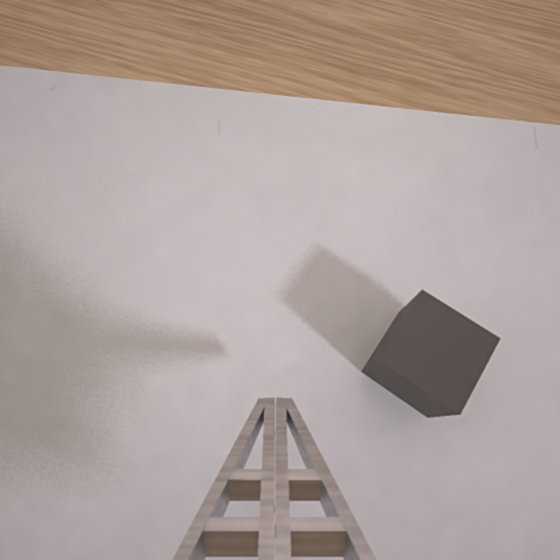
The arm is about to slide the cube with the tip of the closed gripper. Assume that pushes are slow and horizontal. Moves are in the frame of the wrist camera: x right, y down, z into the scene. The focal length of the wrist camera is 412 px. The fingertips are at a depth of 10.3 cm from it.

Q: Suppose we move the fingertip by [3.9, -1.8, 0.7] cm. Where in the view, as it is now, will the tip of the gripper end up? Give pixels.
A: [422, 329]

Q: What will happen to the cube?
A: It slides, and turns clockwise by about 30° (seen from above).
